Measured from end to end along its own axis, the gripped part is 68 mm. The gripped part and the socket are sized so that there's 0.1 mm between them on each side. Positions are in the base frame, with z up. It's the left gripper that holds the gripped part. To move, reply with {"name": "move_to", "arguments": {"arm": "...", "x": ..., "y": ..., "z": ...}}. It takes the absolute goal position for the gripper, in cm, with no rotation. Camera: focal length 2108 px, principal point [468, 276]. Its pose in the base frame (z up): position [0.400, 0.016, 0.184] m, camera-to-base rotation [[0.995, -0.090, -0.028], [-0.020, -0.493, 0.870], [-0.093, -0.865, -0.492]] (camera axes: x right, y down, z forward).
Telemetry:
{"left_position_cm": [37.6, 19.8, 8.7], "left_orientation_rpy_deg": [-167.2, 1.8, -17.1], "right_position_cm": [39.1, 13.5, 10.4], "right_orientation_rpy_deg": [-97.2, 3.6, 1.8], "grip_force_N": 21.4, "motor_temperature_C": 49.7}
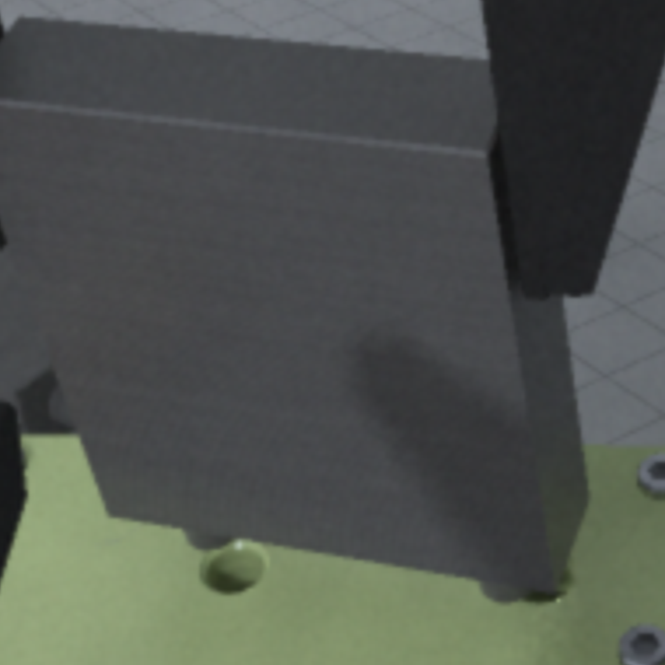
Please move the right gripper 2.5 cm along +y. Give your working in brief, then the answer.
Now at [39.1, 13.5, 10.4]
Move by [0.0, 2.5, 0.0]
x: 39.1 + 0.0 = 39.1
y: 13.5 + 2.5 = 16.0
z: 10.4 + 0.0 = 10.4
So: {"name": "move_to", "arguments": {"arm": "right", "x": 39.1, "y": 16.0, "z": 10.4}}
